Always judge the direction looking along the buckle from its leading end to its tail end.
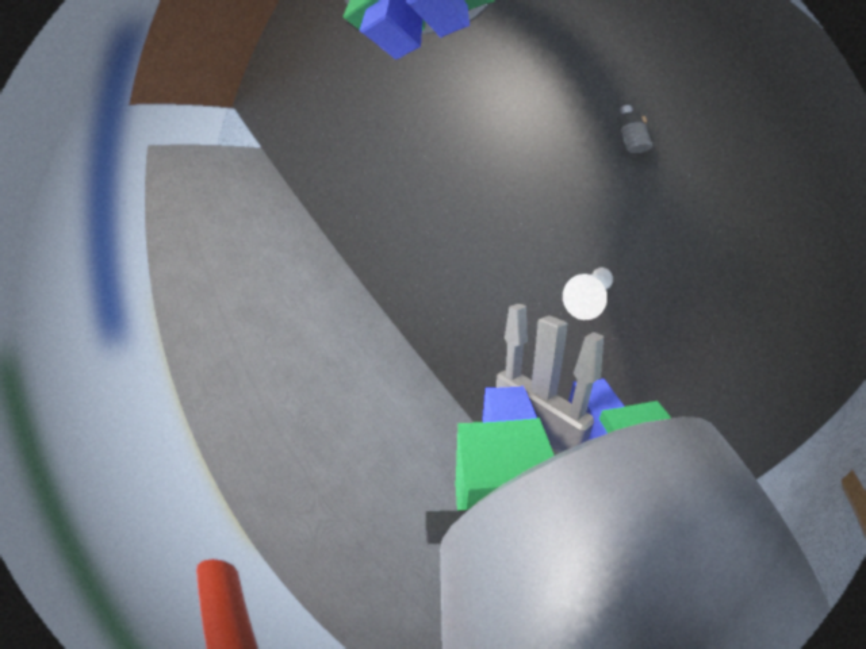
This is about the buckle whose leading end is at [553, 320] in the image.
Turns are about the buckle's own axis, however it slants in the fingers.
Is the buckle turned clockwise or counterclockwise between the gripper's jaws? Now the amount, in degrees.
Counterclockwise, 31°
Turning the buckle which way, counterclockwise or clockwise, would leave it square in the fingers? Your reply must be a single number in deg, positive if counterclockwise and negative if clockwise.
-31
